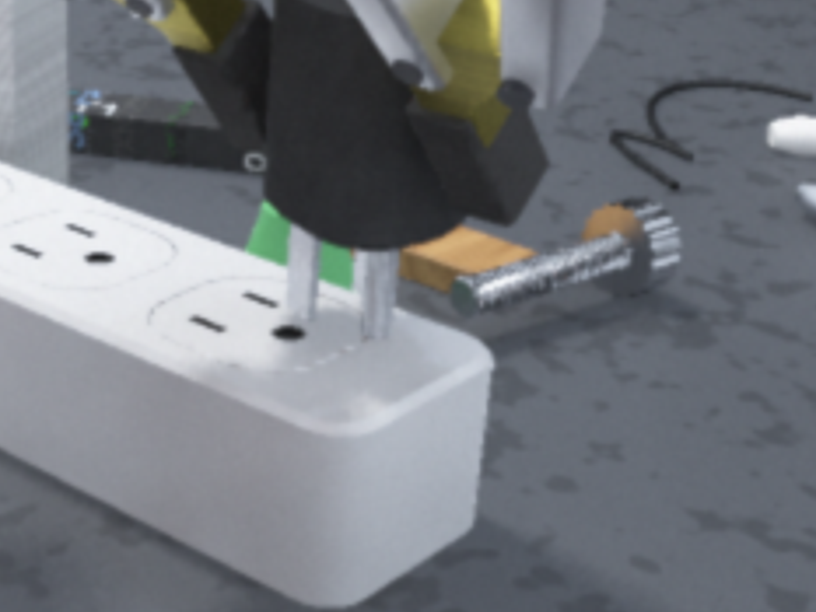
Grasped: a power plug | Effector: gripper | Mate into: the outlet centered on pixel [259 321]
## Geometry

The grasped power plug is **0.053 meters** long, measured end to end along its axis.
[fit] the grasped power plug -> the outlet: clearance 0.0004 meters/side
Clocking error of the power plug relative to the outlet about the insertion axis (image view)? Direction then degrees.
CW 17 deg
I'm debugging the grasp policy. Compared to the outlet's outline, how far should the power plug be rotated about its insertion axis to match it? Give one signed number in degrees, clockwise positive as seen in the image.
-17°
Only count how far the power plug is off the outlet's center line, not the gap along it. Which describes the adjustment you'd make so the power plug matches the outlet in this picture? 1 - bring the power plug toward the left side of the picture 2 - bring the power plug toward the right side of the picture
1
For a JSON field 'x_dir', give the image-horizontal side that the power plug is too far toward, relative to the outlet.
right
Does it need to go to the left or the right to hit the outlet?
left
